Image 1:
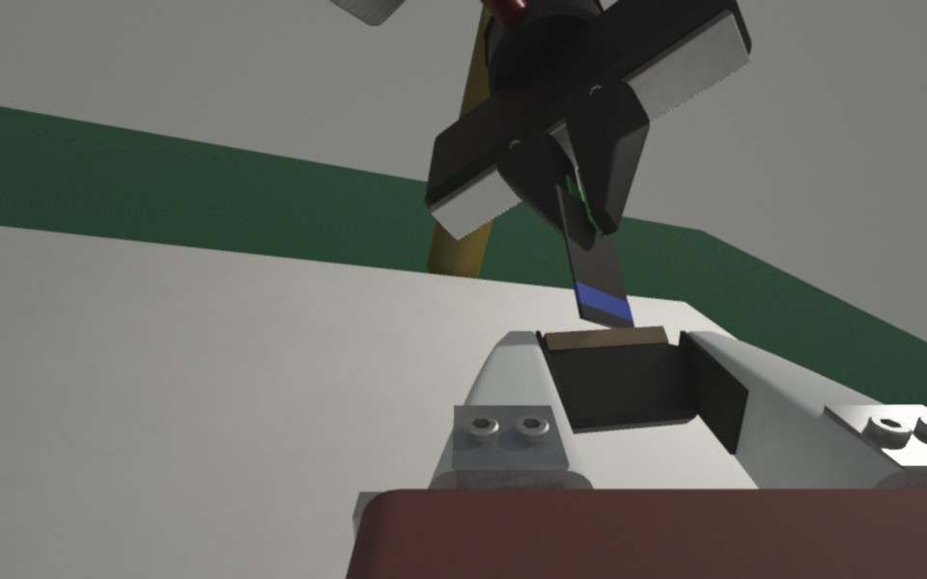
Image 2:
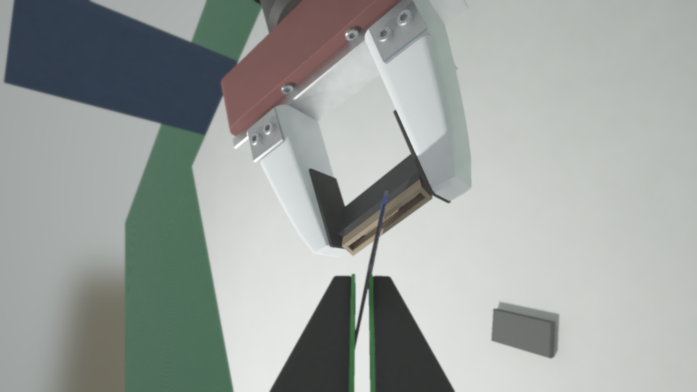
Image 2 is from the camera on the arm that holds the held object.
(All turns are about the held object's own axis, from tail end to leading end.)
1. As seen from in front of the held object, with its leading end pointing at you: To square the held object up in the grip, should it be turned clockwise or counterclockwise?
clockwise
